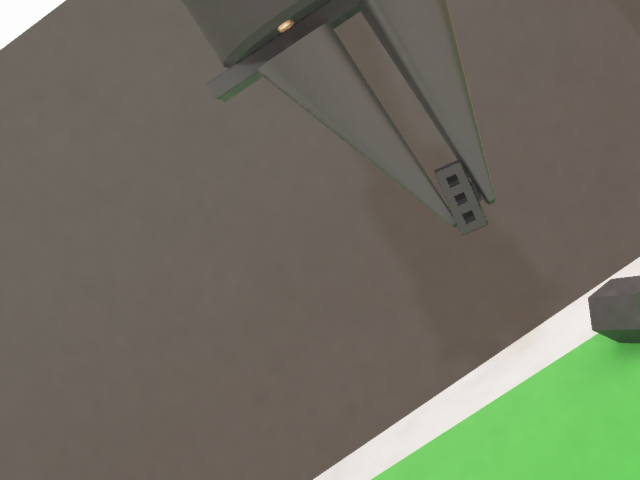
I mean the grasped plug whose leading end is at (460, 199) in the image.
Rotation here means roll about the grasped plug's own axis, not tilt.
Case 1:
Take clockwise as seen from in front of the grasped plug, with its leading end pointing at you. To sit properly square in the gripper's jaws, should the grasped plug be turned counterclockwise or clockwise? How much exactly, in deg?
Counterclockwise, 9°
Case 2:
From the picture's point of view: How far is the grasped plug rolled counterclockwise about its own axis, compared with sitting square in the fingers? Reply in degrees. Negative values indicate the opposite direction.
-9
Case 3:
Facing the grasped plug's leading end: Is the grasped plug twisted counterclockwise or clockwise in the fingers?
Clockwise
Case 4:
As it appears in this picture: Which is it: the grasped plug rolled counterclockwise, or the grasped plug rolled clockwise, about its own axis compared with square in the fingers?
Clockwise
